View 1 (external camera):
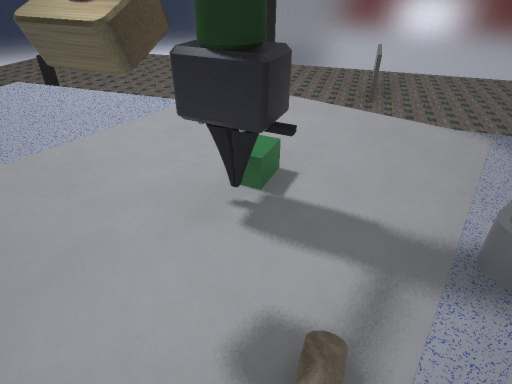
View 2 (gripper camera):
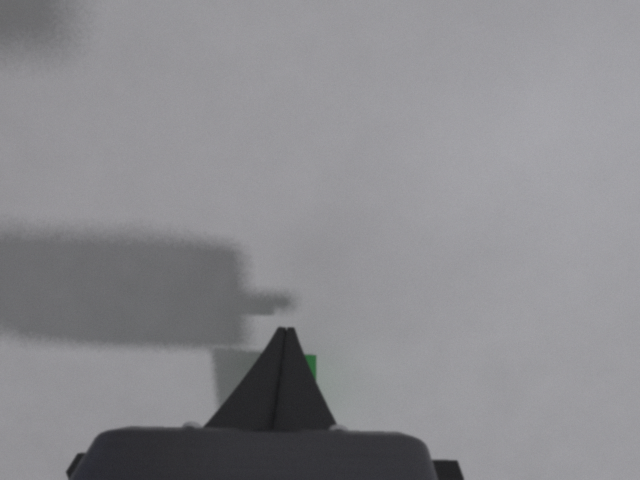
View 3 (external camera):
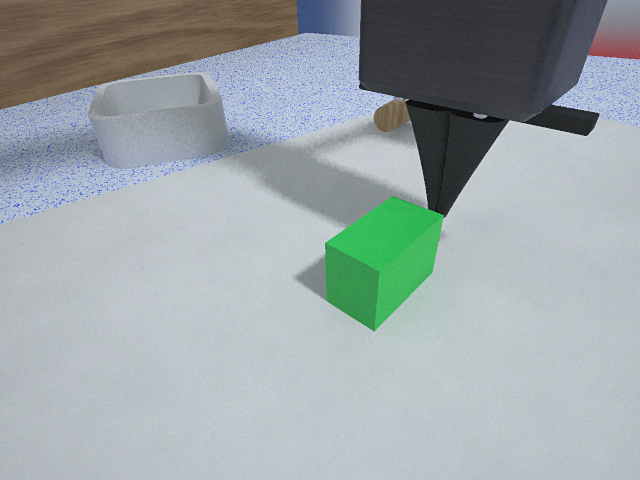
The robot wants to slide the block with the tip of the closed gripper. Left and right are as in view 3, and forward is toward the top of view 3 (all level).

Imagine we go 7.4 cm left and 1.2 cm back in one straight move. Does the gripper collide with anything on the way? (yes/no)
yes
